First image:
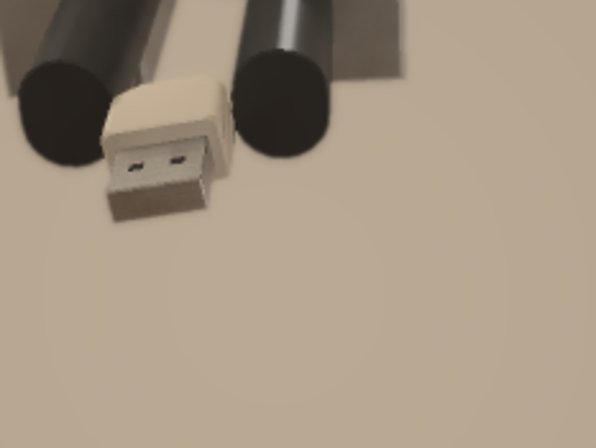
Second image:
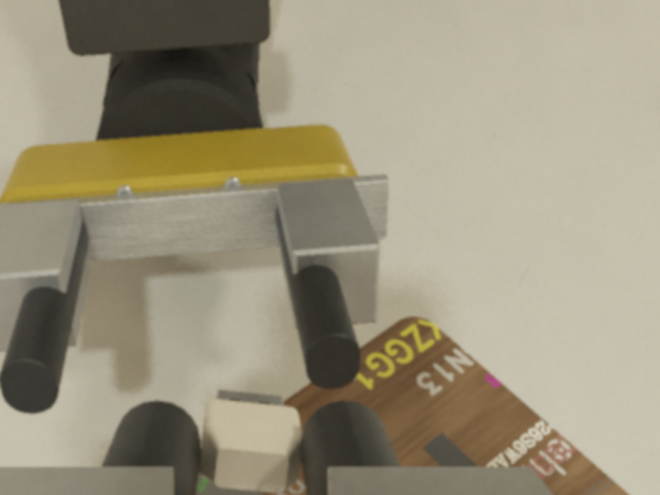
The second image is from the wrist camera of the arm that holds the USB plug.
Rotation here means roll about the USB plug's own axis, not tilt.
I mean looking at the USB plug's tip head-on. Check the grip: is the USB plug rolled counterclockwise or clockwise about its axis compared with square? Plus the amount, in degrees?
7° counterclockwise

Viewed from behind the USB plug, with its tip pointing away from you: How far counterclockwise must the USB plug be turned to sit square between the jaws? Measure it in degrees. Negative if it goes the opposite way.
+7

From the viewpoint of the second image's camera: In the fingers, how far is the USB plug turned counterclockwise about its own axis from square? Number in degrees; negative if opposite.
-7
